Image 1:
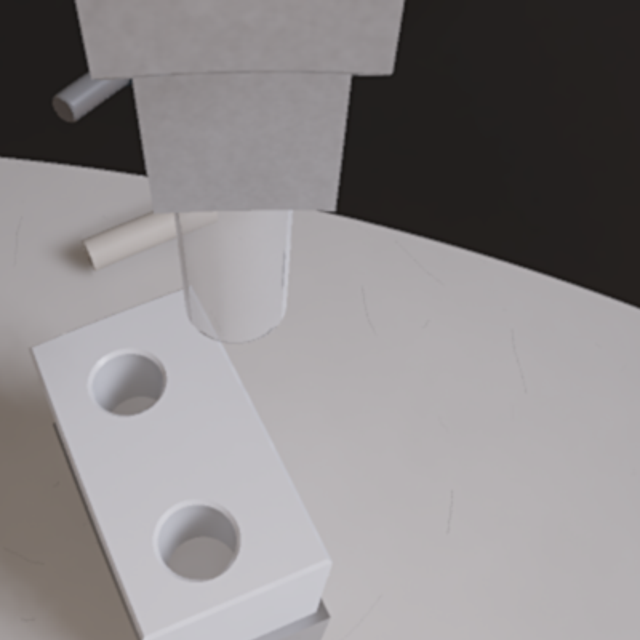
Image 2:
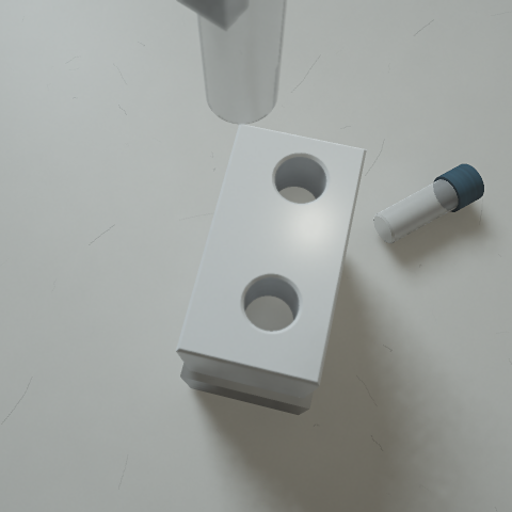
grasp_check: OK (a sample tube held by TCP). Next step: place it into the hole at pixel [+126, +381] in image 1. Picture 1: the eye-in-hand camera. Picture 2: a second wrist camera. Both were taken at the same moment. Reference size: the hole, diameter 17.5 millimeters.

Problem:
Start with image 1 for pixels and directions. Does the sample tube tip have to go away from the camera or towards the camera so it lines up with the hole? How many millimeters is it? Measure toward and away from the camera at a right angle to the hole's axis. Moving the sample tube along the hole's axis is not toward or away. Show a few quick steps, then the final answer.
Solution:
Image 1: tip at (235, 305), hole at (126, 381)
Image 2: tip at (241, 95), hole at (271, 303)
Let g be the gap along the axis, d the offset away from image 1's camera, and s the offset to the right in image 1
s ≈ 23.0 mm
In image 1 it looks 7.4 mm out along the axis: 0.53 g + 0.84 d - 0.1 s = 7.4
In image 2 it looks 44.4 mm out along the axis: 0.26 g - 0.93 d + 0.26 s = 44.4
Solving: g = 58.1 mm, d = -25.1 mm
So: away, 25.1 mm

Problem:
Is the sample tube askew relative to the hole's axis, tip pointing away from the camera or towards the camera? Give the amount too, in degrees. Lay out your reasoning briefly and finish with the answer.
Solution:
Tip at (235, 305)
20 mm back along its center line: (233, 223)
If it were straight, that would be at (233, 223)
The difference has a component of 0.0 px away from the camera
At about 5.17 px/mm, that's 0.0 / 5.17 = 0.0 mm
Its back end leans asin(0.0 / 20) = 0° that way
So: 0°
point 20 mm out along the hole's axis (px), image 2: (275, 284)
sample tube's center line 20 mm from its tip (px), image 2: (241, 28)
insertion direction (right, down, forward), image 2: [0.02, 0.28, 0.96]
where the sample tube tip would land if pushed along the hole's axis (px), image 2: (242, 206)
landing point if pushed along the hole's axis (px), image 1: (239, 457)
